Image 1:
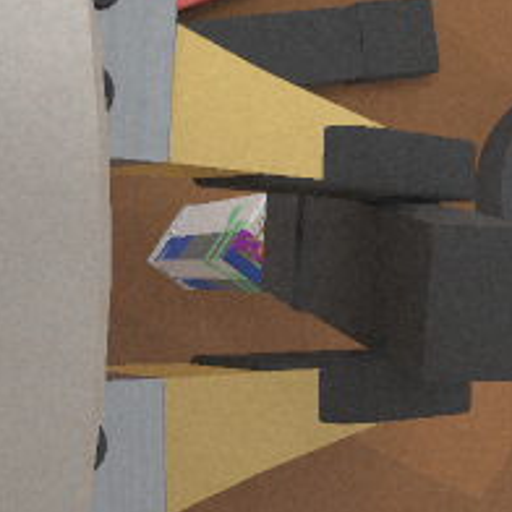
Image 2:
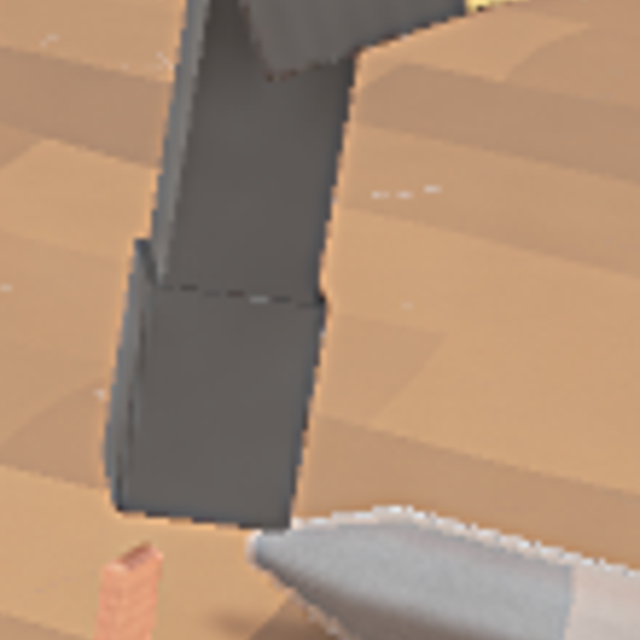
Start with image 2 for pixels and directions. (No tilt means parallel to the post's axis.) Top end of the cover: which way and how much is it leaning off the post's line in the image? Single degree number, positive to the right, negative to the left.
2°
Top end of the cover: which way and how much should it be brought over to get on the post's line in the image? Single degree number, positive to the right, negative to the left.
-2°
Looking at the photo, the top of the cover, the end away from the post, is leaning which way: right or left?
right
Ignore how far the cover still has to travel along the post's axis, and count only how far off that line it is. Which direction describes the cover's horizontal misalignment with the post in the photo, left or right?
Right
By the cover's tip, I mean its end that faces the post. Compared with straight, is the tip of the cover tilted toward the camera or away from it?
The tip is tilted 8° toward the camera.
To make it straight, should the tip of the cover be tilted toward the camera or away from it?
The tip should be tilted 8° away from the camera.
